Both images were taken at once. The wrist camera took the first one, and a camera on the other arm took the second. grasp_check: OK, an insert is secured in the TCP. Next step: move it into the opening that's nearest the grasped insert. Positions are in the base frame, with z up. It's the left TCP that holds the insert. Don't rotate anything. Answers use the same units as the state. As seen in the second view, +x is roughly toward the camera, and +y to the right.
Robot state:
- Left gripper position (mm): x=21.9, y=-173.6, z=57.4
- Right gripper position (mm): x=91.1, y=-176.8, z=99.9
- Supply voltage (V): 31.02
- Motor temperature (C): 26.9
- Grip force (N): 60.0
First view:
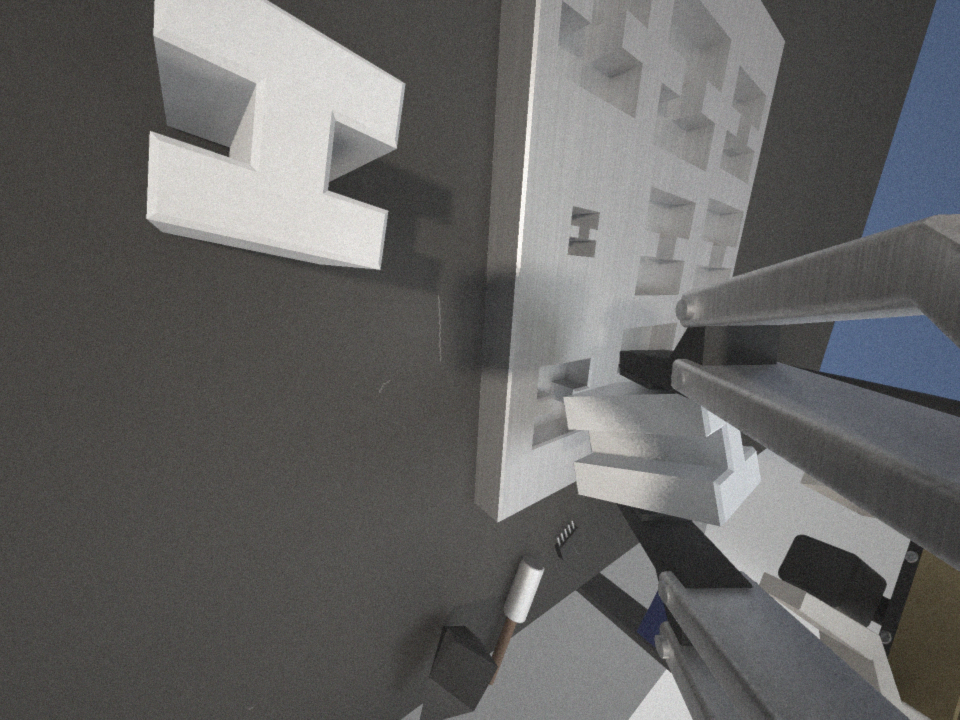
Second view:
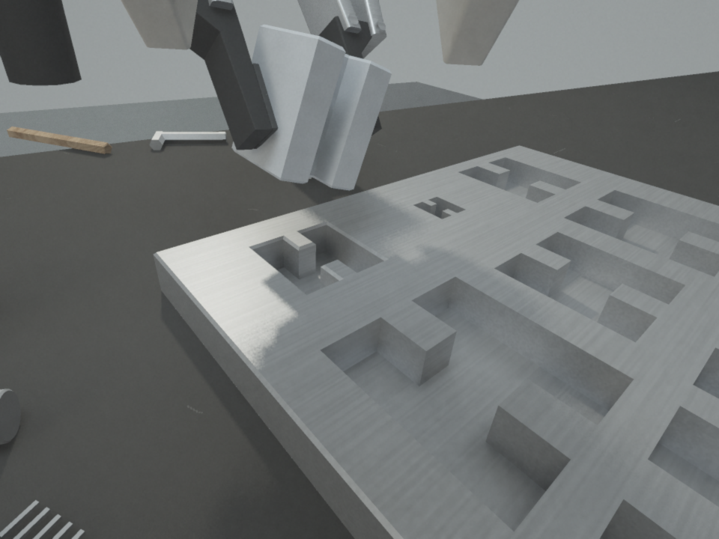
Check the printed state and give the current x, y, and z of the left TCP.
x=21.9, y=-173.6, z=57.4
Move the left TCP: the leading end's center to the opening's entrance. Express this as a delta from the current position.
x=13.1, y=8.9, z=-27.5
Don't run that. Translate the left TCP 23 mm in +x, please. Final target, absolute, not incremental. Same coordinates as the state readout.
x=44.9, y=-173.6, z=57.4
